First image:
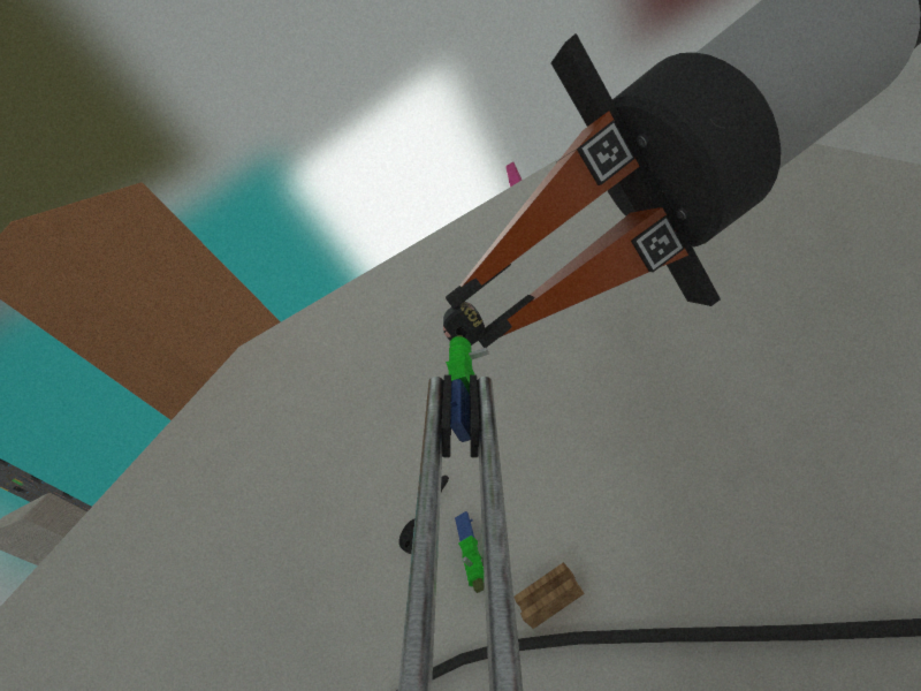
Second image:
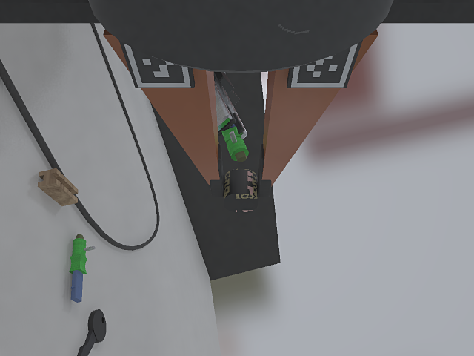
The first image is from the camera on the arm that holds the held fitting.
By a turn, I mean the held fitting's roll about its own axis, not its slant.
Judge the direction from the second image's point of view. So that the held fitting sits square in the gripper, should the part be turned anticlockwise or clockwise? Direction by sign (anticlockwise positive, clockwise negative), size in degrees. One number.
23
